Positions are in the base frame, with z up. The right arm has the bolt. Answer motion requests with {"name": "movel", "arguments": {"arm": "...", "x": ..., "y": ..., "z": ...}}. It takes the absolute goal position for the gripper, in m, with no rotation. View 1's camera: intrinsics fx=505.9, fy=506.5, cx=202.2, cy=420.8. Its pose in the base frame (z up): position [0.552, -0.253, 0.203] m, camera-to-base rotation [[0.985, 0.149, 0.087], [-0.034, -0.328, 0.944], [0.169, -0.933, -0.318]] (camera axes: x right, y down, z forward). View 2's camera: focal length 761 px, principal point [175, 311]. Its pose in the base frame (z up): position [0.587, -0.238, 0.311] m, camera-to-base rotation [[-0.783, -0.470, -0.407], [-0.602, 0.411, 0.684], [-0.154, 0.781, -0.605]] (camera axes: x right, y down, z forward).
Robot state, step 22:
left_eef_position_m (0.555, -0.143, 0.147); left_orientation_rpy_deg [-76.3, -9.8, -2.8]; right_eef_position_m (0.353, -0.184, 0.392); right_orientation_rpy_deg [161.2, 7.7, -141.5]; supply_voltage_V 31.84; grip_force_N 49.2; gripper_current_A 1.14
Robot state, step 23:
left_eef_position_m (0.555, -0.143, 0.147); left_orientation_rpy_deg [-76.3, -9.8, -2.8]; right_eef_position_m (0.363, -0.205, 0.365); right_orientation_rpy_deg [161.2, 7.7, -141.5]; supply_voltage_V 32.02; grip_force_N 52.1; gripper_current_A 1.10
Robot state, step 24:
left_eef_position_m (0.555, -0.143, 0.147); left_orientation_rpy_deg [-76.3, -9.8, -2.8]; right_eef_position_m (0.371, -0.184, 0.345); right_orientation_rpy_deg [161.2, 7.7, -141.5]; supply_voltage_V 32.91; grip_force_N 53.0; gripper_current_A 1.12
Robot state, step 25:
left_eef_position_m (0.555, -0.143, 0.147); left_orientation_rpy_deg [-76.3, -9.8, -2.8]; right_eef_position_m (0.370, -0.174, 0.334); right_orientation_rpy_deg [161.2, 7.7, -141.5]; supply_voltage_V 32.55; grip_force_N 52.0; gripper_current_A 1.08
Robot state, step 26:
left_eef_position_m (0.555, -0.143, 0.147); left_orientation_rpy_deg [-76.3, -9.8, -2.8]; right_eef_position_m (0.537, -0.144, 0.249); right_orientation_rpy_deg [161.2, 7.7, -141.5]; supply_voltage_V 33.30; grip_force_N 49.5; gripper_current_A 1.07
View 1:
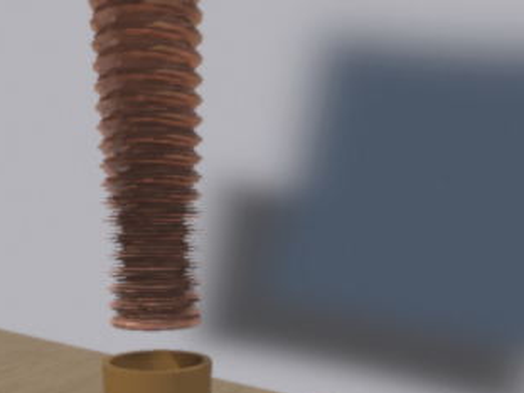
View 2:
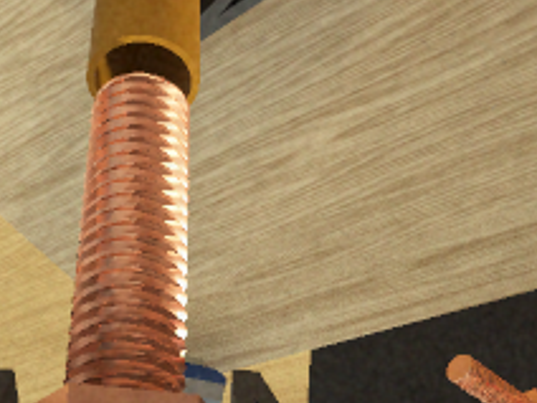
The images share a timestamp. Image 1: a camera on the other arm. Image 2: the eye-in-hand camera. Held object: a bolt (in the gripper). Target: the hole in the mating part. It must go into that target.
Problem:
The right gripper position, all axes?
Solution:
(0.537, -0.144, 0.249)
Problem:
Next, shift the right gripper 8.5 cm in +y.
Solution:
{"name": "movel", "arguments": {"arm": "right", "x": 0.537, "y": -0.059, "z": 0.249}}
